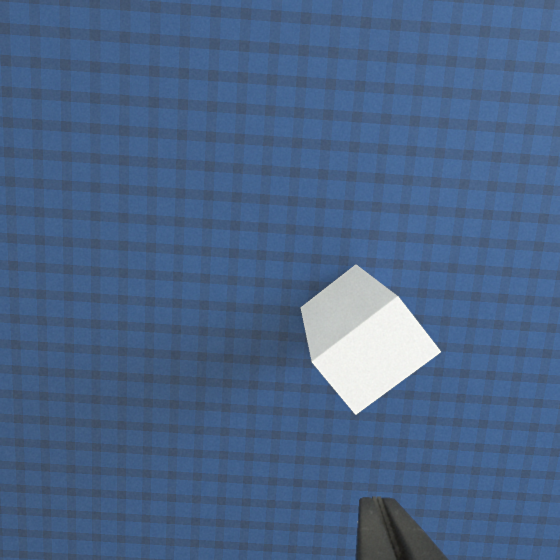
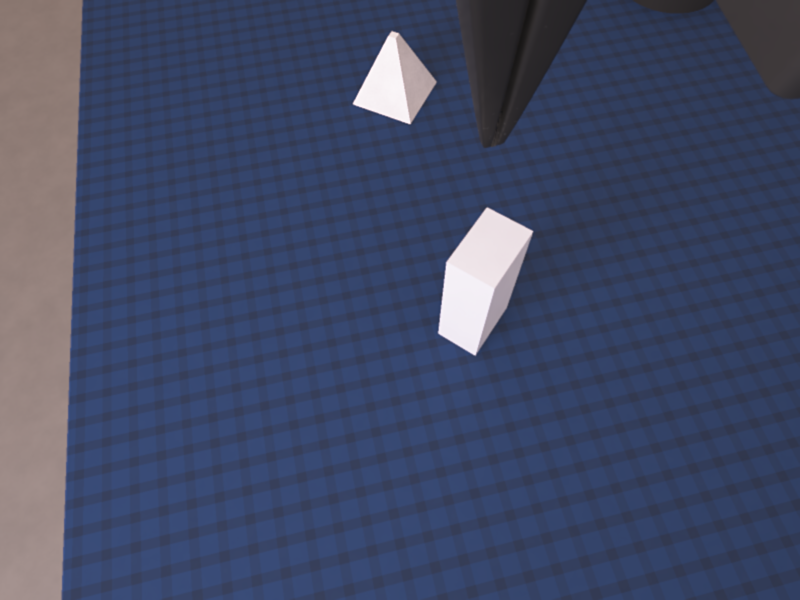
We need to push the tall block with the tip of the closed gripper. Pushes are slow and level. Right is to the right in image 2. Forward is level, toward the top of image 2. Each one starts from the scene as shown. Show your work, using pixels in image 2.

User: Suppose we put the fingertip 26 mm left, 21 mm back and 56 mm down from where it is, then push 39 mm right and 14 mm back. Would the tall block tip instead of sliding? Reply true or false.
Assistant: Center of mass: (480, 287)
Path: (431, 247) to (507, 270)
The push is 69 mm up, and the edge of the base is 14 mm past the center of mass.
Tipping takes table friction over about 0.2, and most tables have more.
Answer: true

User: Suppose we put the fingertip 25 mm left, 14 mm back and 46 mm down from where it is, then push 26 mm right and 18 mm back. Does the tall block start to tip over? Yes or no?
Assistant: Center of mass: (480, 287)
Path: (433, 225) to (486, 254)
The push is 79 mm up, and the edge of the base is 13 mm past the center of mass.
Tipping takes table friction over about 0.2, and most tables have more.
Answer: Yes

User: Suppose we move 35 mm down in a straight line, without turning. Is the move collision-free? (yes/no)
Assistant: Path of the gripper's tip: (491, 143) to (482, 191)
Height above the table: 126 mm to 90 mm
Nothing is in the way.
Answer: yes
